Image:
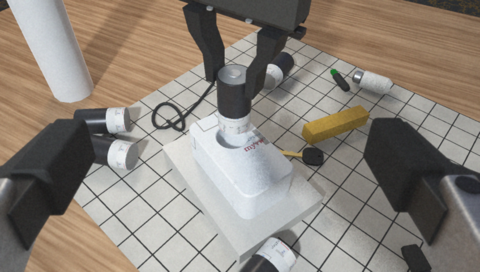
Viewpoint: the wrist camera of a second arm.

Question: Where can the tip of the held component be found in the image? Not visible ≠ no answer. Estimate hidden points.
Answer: [234, 123]
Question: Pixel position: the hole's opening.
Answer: [232, 135]
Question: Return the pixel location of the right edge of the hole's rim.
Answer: [248, 136]
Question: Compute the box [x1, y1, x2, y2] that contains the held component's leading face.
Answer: [218, 112, 250, 135]
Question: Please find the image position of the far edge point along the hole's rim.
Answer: [232, 124]
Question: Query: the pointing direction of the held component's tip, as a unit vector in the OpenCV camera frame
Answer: [-0.01, 0.69, 0.72]
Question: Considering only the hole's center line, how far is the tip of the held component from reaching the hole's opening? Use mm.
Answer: 15.3 mm
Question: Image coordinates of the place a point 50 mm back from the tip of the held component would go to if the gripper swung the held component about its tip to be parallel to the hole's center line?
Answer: [234, 84]
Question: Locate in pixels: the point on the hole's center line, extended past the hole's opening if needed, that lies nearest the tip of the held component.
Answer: [232, 125]
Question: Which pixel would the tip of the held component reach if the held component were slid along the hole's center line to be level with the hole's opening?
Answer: [233, 133]
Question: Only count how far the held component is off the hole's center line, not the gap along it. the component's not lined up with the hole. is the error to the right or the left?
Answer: to the right
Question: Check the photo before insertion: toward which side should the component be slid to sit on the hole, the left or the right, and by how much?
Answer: The left, 1.8 mm
